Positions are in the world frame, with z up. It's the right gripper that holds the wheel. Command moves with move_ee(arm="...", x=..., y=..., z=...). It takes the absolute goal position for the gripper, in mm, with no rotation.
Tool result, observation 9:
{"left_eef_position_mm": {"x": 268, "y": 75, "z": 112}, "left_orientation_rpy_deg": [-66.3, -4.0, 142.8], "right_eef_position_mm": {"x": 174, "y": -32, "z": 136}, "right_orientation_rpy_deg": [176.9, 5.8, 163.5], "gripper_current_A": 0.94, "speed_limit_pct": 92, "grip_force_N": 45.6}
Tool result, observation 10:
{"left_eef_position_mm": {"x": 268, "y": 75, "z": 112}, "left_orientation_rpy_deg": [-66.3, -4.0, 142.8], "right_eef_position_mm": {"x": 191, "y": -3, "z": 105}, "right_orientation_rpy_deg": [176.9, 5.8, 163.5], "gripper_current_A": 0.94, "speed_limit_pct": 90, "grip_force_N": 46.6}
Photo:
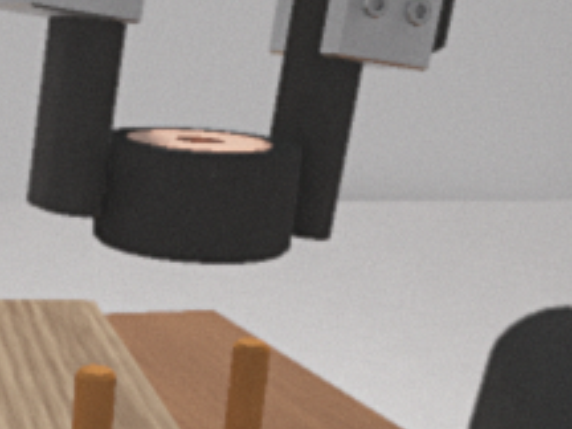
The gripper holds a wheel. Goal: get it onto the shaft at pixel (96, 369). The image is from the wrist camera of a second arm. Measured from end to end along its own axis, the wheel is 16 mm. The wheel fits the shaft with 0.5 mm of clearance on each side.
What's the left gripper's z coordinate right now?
112

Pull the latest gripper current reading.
0.94 A
